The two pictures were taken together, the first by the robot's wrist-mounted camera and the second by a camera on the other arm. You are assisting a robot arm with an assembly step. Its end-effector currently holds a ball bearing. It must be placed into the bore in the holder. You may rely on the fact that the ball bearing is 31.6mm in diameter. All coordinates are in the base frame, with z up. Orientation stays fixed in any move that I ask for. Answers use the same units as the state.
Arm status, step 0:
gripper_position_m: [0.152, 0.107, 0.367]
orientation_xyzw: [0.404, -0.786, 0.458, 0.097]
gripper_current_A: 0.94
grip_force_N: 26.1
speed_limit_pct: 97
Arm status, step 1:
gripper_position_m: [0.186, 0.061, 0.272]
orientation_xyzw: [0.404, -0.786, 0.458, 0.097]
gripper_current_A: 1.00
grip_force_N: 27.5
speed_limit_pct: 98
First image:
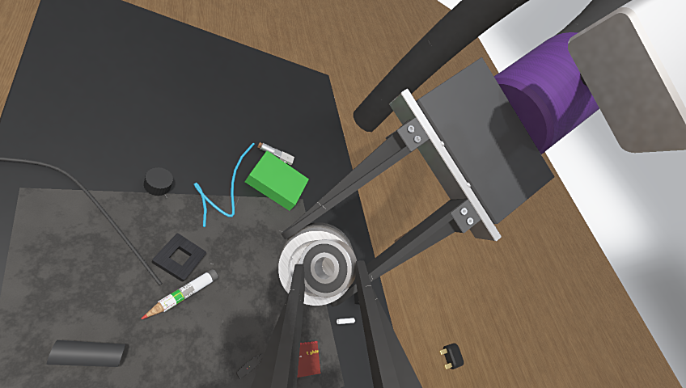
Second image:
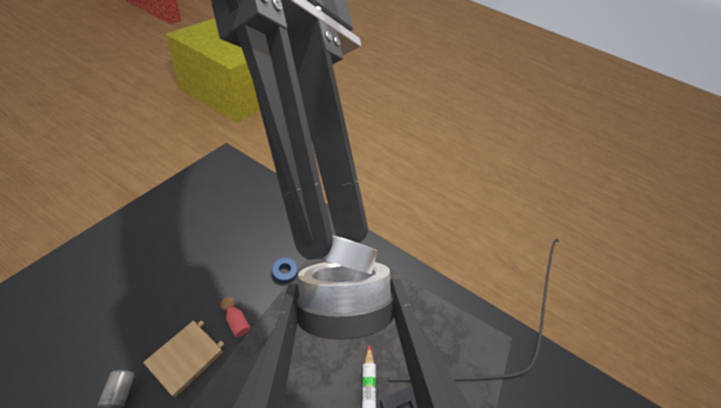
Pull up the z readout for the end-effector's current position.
0.272 m
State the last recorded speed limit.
98%
